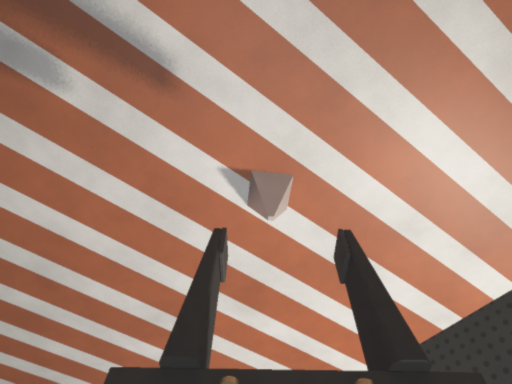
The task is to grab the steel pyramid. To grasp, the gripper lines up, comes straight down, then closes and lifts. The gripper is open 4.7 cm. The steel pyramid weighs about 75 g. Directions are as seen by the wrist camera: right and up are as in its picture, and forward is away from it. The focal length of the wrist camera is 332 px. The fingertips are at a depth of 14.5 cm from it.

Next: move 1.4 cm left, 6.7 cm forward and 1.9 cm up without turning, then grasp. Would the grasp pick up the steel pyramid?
Yes
